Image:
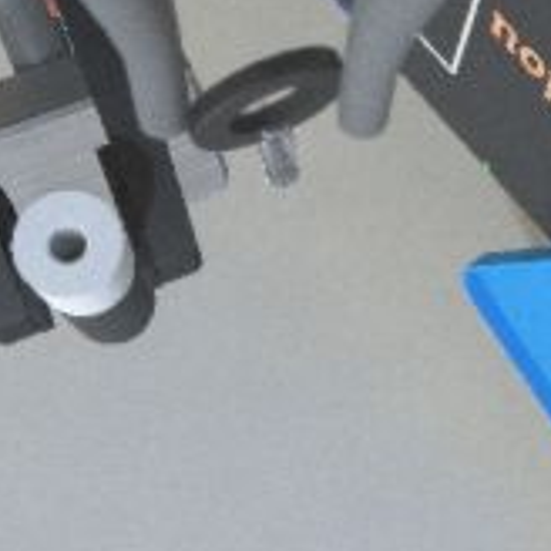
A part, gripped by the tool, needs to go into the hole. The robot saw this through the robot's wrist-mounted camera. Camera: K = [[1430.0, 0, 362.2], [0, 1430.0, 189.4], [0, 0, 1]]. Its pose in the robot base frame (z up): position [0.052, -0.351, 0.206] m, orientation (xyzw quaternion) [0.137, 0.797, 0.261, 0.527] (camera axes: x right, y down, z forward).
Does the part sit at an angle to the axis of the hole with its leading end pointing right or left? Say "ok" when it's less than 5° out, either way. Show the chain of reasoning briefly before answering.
Leading end at [282, 172]
30 mm back along its center line: [265, 90]
If it were straight, that would be at [283, 102]
The difference has a component of 18.2 px left
At about 10.06 px/mm, that's 18.2 / 10.06 = 1.8 mm
Its tail end leans asin(1.8 / 30) = 3° that way, so its leading end points right
Answer: ok
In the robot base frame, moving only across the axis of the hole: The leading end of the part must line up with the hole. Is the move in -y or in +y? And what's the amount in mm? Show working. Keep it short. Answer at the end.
Move right ≈ -26.7 mm, along [-0.36, 0.52, -0.78]
Move down in the image ≈ 7.0 mm, along [-0.26, 0.75, 0.62]
y: -26.7 × 0.52 + 7.0 × 0.75 = -8.6 mm
Answer: 8.6 mm -y
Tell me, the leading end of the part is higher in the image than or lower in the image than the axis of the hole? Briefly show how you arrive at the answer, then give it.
Leading end at [282, 172], hole at [67, 244]
Gap along the axis ≈ 10.7 mm
Pushed straight in, it lands at [282, 192]
Its miss has a component of 54.3 px up in the image
Scale that way ≈ 7.77 px/mm
Offset = 54.3 / 7.77 = 7.0 mm
Answer: higher
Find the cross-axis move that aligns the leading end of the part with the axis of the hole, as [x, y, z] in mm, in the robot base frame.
[7.7, -8.7, 25.1]
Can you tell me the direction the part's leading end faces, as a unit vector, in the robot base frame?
[0.86, 0.48, -0.15]
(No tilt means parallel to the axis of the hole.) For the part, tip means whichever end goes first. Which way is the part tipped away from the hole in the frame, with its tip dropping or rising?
dropping
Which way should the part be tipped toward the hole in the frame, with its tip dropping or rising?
rising
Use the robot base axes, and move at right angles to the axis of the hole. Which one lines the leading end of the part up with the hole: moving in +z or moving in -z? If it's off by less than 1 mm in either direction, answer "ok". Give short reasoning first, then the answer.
Move right ≈ -26.7 mm, along [-0.36, 0.52, -0.78]
Move down in the image ≈ 7.0 mm, along [-0.26, 0.75, 0.62]
z: -26.7 × -0.78 + 7.0 × 0.62 = 25.2 mm
Answer: +z
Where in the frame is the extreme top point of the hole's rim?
[68, 225]
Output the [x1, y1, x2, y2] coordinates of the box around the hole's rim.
[48, 225, 86, 262]
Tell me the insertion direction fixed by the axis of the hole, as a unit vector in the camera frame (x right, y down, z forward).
[-0.06, 0.22, 0.97]
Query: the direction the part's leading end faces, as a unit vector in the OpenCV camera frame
[0.00, 0.26, 0.97]
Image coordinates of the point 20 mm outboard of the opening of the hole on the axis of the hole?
[41, 210]
